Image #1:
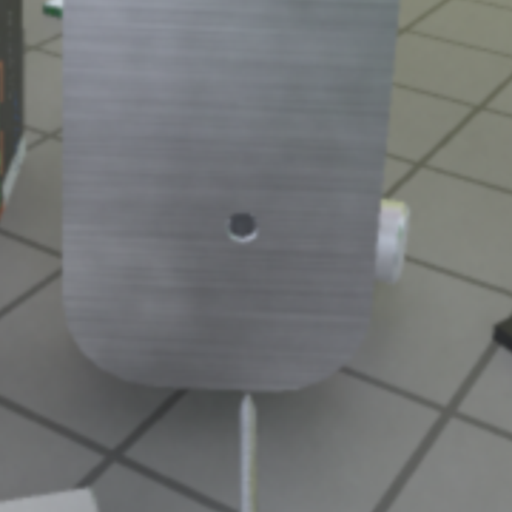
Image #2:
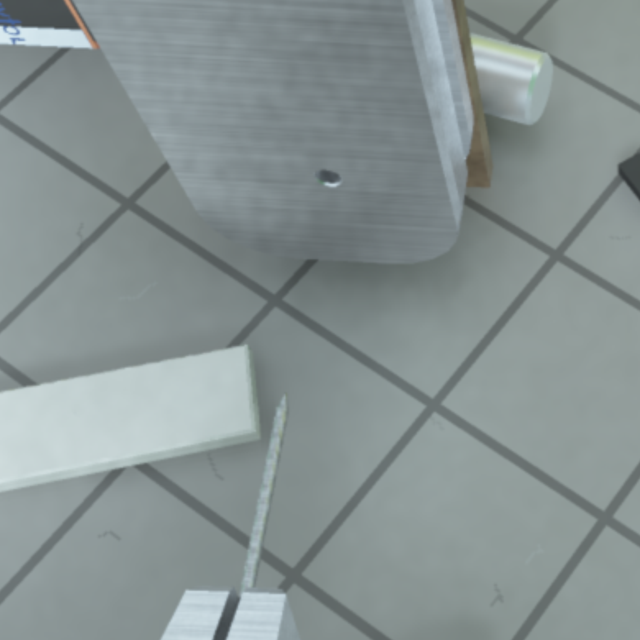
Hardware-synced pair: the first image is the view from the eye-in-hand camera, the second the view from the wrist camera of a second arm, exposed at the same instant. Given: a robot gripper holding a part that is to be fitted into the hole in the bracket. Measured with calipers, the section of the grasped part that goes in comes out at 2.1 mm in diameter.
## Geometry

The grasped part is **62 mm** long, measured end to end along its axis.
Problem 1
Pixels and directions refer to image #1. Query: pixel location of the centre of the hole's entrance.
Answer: (242, 226)

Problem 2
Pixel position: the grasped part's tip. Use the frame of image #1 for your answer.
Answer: (247, 394)

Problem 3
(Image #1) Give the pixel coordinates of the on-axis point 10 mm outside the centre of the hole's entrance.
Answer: (241, 260)

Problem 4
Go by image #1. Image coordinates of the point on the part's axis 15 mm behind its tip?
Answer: (248, 478)

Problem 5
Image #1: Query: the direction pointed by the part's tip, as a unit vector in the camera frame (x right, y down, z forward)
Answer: [-0.01, -0.31, 0.95]

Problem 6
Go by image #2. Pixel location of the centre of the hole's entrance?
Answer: (327, 178)

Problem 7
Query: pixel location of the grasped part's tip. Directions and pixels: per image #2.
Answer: (285, 393)

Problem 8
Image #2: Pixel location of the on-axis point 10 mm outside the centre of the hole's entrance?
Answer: (318, 224)

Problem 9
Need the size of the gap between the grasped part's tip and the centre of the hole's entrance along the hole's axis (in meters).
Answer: 0.0443 m

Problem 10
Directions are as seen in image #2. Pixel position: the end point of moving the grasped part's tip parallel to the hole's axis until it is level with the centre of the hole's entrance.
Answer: (331, 172)

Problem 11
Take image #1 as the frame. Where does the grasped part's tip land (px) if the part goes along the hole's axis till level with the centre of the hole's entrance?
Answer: (249, 216)

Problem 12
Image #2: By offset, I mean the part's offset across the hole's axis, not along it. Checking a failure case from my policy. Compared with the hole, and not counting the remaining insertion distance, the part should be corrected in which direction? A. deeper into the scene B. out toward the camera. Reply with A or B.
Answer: A

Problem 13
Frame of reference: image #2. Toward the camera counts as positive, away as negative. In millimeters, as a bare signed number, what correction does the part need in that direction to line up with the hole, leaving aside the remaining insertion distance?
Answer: -2.3
